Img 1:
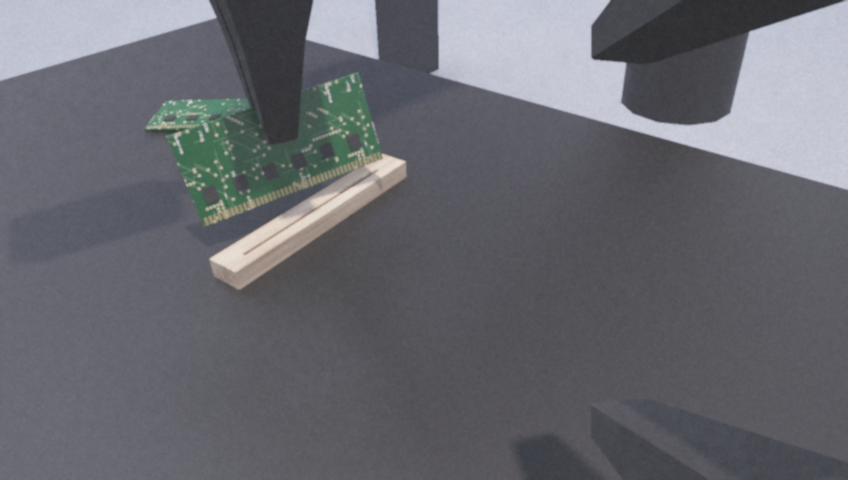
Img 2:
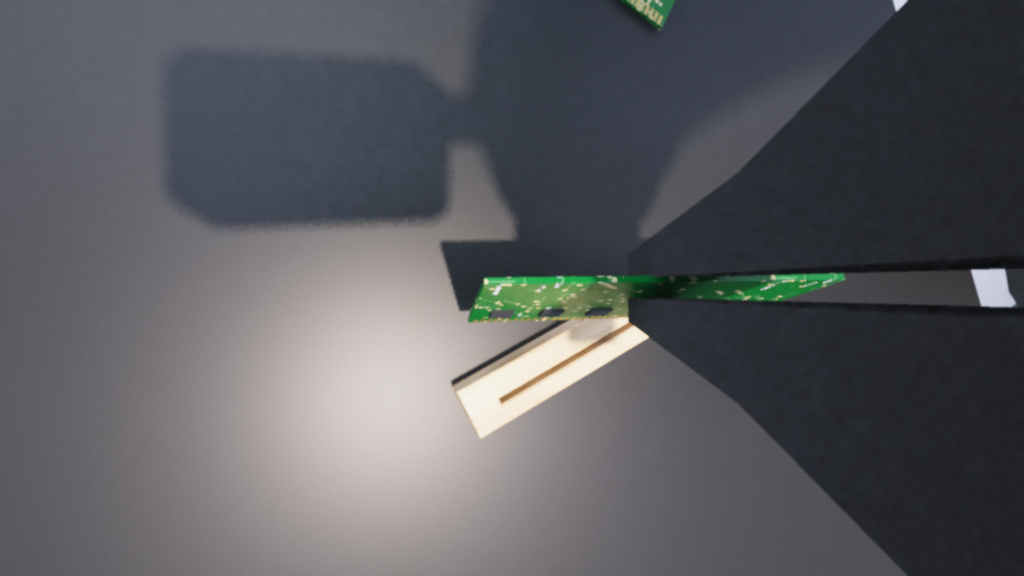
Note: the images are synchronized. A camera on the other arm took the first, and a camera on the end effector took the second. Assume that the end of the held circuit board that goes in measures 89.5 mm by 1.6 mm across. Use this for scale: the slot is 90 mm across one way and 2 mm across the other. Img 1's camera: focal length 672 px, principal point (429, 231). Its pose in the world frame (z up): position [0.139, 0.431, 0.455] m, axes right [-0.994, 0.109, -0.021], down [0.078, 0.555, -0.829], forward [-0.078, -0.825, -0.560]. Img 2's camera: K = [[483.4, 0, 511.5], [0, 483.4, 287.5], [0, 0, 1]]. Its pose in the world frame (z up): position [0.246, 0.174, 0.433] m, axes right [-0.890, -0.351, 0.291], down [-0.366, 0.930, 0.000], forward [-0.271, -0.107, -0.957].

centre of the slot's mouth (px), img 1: (316, 207)
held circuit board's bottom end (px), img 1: (297, 191)
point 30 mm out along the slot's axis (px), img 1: (309, 150)
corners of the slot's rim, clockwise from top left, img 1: (245, 250), (373, 169), (376, 170), (248, 252)
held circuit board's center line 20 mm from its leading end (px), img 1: (283, 151)
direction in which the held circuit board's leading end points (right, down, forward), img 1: [0.24, 0.89, 0.39]
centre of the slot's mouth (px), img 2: (616, 333)
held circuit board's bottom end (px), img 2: (610, 316)
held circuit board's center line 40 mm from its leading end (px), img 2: (671, 281)
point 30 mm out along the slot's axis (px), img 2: (671, 343)
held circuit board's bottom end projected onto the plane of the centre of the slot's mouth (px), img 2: (599, 314)
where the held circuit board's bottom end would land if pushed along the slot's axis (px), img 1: (299, 204)

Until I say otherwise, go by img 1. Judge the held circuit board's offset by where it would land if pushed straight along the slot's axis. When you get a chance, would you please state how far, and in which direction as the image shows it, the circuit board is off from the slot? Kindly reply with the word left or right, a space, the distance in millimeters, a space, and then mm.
left 8 mm

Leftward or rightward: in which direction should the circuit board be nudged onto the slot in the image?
Rightward

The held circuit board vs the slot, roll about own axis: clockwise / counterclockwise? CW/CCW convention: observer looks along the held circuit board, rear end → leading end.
clockwise

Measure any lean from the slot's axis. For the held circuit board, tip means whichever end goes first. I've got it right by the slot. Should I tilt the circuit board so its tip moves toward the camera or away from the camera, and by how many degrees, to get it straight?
Tip away from the camera, 12.9°

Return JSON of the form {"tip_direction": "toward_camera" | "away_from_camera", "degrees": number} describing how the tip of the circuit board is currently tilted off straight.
{"tip_direction": "toward_camera", "degrees": 12.9}

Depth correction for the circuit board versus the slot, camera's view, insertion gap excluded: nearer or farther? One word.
nearer

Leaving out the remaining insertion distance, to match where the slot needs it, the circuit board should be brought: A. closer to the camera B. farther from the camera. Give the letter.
A

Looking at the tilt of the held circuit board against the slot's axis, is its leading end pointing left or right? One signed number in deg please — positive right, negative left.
10.2

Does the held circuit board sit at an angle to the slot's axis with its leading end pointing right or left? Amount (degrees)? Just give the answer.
right, 10.2 degrees

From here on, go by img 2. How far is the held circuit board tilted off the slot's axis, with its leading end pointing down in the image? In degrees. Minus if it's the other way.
13.7

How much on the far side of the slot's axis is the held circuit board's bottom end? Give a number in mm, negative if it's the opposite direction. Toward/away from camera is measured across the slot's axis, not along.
-7

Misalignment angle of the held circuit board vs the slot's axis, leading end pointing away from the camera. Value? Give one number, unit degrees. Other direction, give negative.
9.1

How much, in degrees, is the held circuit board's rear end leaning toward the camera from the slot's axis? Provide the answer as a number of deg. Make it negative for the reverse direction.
9.1
